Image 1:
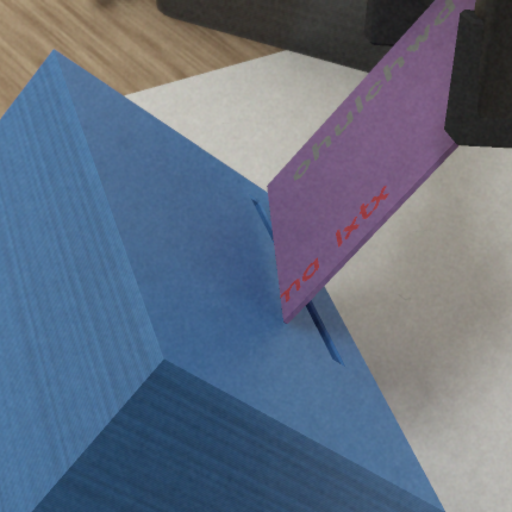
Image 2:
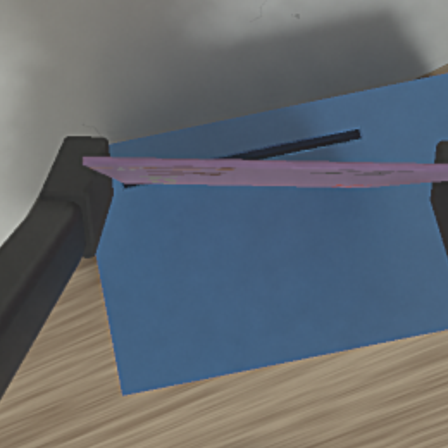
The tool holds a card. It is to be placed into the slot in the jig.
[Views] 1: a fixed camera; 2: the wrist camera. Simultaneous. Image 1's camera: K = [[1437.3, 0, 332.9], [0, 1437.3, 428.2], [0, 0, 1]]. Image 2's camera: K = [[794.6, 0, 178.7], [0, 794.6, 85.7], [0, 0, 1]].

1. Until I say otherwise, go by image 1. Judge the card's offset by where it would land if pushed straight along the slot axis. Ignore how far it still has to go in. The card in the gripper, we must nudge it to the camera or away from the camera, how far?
Away from the camera, 2.5 mm.
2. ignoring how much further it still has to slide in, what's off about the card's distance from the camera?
it's too close
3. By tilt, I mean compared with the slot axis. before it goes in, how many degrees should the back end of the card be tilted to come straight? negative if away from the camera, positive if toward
-3°
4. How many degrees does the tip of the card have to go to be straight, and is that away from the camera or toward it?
3°, toward the camera
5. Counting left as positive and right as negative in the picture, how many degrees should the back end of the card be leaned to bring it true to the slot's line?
2°
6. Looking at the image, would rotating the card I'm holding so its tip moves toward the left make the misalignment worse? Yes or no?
Yes
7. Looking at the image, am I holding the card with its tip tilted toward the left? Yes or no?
Yes
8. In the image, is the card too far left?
Yes
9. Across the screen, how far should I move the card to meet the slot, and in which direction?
5.2 mm to the right
